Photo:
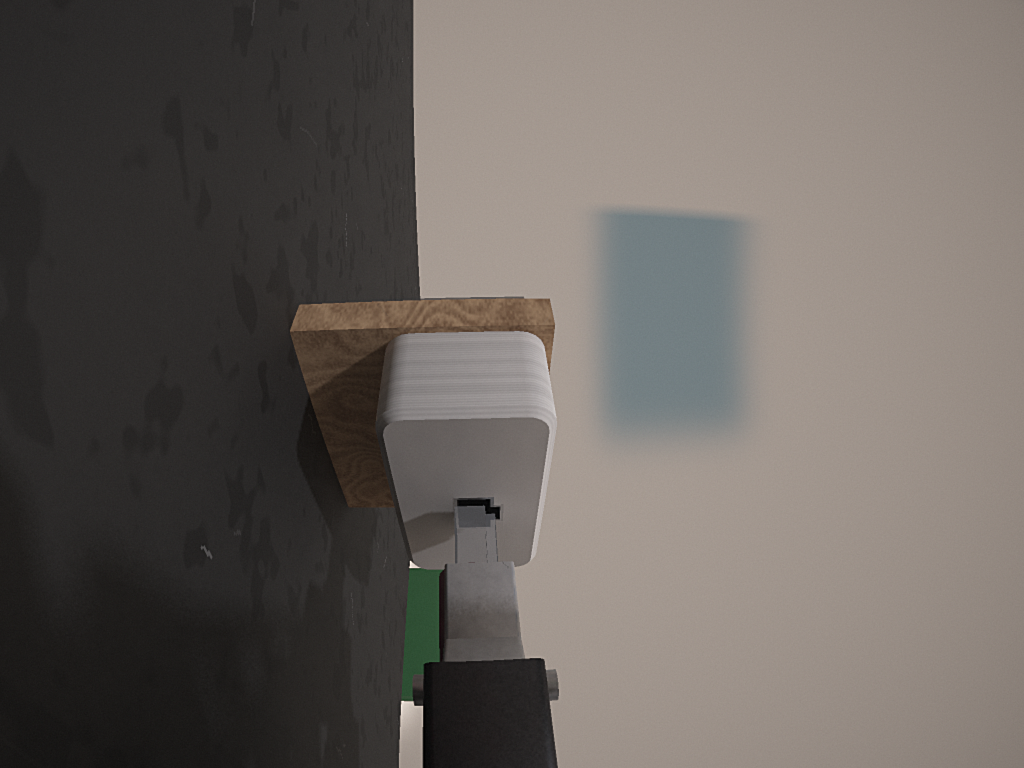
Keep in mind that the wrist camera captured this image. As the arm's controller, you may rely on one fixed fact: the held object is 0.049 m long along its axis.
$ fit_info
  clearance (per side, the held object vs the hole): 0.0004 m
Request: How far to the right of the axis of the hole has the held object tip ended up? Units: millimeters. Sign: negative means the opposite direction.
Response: -0.9

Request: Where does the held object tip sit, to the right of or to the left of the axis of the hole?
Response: Left

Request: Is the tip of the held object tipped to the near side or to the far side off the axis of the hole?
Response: Far side

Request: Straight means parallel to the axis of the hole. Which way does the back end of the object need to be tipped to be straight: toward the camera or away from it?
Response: The back end needs to be tipped away from the camera.

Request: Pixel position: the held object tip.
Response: [470, 519]

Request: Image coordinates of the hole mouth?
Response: [474, 513]

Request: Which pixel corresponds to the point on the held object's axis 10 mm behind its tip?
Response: [471, 558]

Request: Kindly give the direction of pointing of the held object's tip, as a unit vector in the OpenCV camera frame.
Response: [-0.07, -0.67, 0.74]

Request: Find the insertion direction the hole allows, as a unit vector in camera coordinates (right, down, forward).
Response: [-0.07, -0.70, 0.71]

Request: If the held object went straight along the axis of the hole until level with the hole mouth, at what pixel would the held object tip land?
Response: [470, 514]
